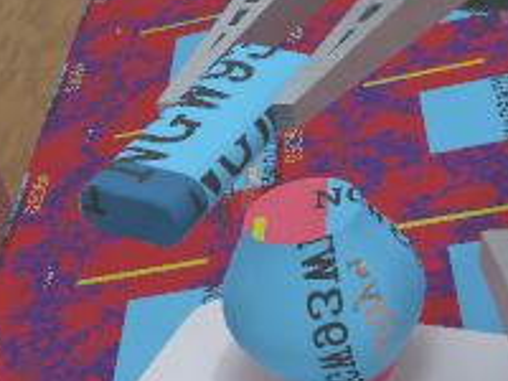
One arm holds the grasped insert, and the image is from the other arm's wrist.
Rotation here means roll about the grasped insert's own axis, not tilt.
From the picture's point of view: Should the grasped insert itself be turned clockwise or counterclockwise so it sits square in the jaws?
counterclockwise

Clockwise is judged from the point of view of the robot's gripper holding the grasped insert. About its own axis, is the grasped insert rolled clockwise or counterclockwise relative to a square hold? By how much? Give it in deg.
counterclockwise, 11 deg
